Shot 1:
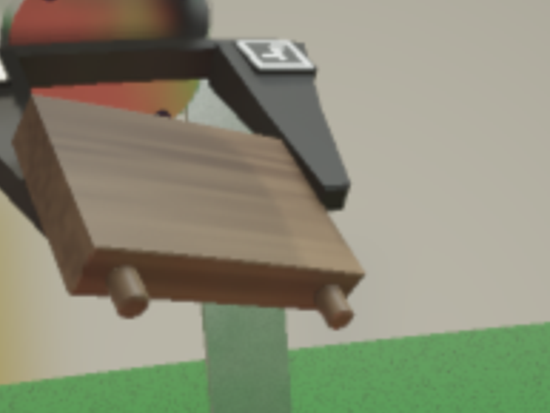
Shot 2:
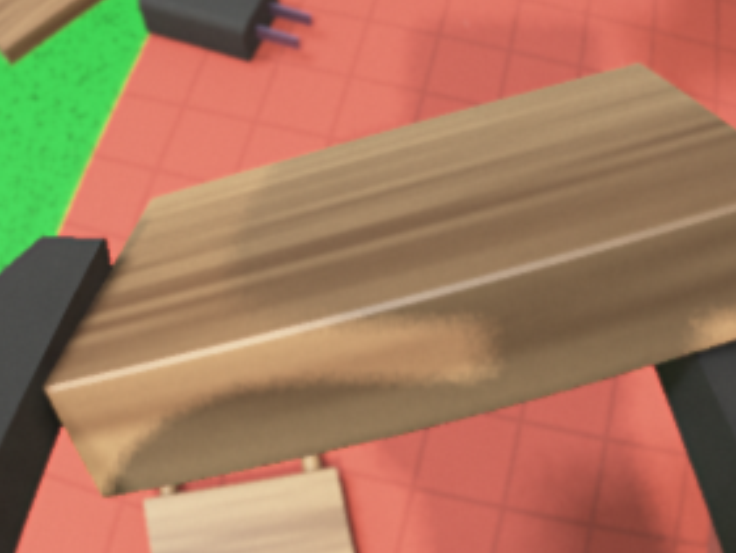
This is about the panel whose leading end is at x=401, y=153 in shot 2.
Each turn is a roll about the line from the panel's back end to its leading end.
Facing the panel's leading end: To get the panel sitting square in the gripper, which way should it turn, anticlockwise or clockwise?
anticlockwise
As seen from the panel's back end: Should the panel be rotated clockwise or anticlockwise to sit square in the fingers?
clockwise
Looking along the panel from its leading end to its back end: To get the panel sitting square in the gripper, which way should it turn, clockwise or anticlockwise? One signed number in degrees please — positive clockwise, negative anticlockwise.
-16.2
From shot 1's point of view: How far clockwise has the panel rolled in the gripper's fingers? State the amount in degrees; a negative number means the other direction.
16.2
